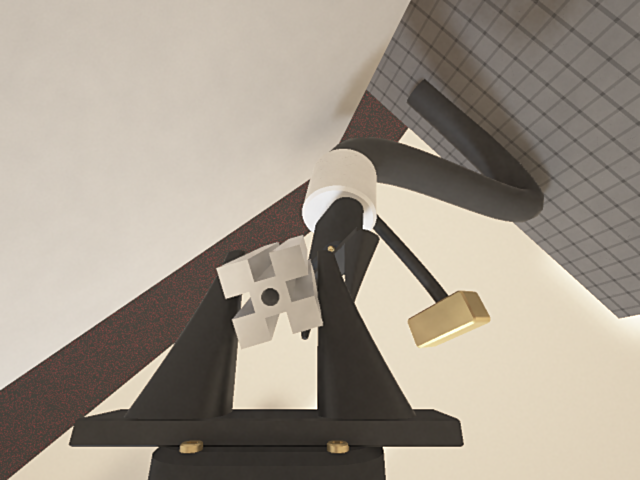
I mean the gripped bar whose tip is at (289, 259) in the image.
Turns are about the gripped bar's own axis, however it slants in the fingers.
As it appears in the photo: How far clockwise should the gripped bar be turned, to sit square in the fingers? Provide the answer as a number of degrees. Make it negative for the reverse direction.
16
